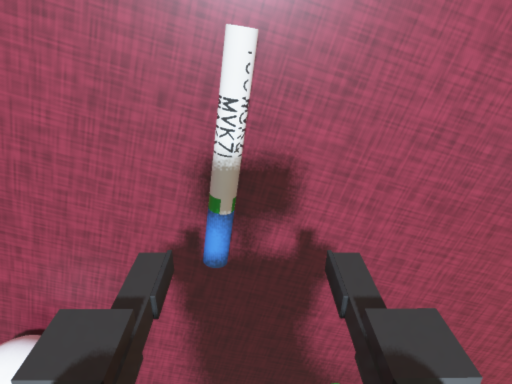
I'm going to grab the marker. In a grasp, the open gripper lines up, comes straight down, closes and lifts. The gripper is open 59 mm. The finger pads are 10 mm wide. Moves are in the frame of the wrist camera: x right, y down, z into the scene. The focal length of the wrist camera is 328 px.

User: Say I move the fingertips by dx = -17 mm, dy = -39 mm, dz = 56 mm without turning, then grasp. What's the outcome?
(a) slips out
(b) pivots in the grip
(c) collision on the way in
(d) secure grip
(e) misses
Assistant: a

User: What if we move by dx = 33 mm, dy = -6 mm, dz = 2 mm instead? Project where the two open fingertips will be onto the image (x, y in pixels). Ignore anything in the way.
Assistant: (260, 242) and (409, 242)

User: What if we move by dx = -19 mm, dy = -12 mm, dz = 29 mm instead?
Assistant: (149, 221) and (273, 222)
